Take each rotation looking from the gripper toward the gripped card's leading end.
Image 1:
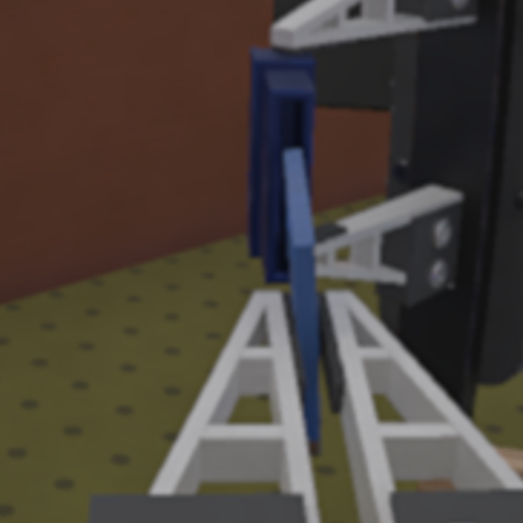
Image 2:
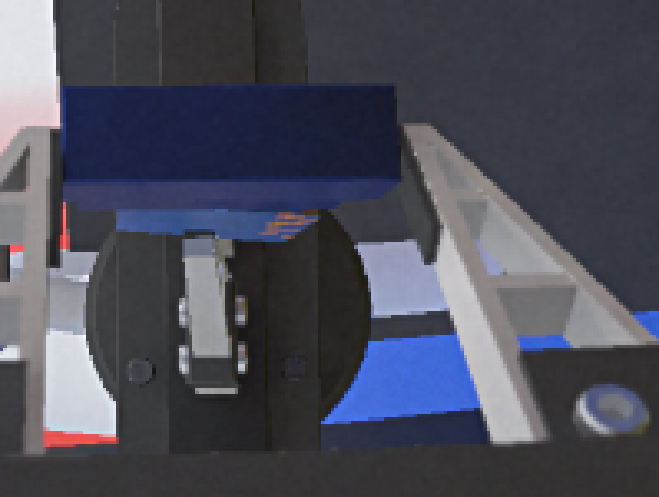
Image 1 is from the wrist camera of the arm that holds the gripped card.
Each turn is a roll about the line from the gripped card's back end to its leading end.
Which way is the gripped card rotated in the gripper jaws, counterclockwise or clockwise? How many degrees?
Counterclockwise, 5 degrees
